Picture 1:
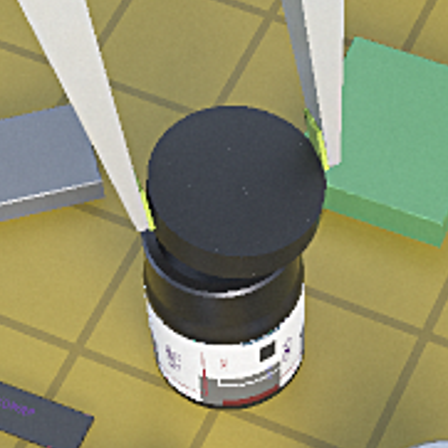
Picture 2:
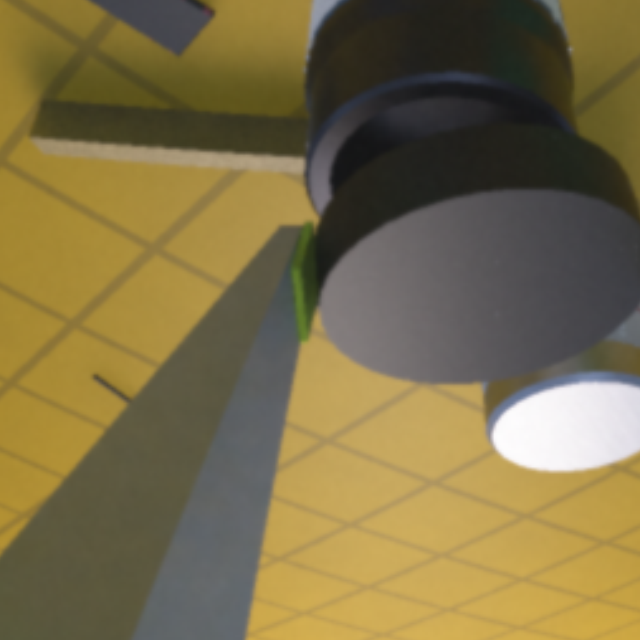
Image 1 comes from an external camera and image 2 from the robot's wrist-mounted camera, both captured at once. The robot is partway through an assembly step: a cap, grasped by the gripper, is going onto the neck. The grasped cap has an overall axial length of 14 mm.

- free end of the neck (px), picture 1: [220, 228]
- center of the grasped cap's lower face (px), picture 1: [233, 202]
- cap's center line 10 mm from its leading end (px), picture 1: [236, 186]
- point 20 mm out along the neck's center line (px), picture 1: [217, 194]
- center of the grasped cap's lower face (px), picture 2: [477, 234]
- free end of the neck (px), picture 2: [444, 184]
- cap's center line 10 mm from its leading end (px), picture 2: [486, 280]
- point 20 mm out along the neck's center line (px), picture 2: [449, 268]
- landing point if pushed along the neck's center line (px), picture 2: [472, 184]
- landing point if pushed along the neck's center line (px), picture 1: [235, 224]
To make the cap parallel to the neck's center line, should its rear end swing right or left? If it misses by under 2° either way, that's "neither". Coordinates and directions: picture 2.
left
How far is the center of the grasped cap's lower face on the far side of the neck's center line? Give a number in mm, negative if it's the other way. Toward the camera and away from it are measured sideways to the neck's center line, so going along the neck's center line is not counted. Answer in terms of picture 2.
0
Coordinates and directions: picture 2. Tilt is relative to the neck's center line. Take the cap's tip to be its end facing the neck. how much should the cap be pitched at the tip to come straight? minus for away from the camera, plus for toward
-4°
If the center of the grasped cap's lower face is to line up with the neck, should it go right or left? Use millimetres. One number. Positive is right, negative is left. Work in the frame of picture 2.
-5
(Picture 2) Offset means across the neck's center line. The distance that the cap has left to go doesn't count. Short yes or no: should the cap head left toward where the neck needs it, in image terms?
Yes
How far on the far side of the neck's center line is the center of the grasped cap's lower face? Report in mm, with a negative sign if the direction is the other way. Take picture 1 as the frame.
1
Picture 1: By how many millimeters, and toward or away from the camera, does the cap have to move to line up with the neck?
1 mm toward the camera.
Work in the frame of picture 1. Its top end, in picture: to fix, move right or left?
left
